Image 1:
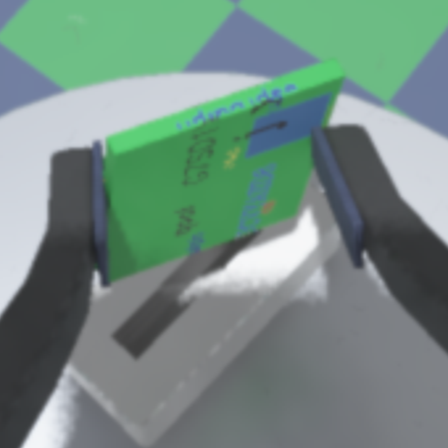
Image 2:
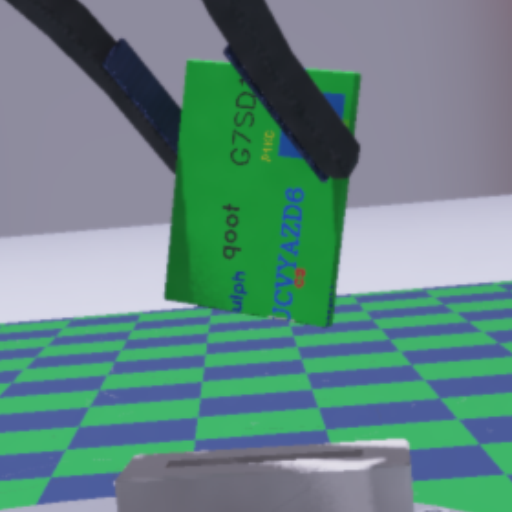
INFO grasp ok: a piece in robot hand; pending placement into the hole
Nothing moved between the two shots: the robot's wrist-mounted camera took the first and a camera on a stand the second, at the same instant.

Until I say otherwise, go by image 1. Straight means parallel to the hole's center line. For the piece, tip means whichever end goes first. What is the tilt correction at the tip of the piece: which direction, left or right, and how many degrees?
Right, 8.7°
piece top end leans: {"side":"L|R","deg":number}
{"side":"R","deg":8.7}
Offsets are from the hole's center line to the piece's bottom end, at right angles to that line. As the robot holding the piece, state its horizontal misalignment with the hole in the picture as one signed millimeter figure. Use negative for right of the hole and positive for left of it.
-0.7 mm
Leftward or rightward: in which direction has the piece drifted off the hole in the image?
Rightward
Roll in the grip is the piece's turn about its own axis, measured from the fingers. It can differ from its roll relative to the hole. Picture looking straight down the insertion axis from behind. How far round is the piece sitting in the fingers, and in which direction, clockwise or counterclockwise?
18.5° counterclockwise
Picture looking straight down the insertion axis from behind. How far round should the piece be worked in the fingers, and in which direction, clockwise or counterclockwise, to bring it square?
18.5° clockwise
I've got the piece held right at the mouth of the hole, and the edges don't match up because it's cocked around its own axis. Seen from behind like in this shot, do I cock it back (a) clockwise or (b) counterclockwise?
b
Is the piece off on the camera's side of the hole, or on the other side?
the camera's side
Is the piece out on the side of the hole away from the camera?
No
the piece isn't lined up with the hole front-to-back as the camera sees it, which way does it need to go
back, away from the camera
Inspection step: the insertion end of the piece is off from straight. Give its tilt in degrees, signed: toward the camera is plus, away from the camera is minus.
6.3°
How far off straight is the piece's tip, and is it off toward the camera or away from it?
6.3°, toward the camera
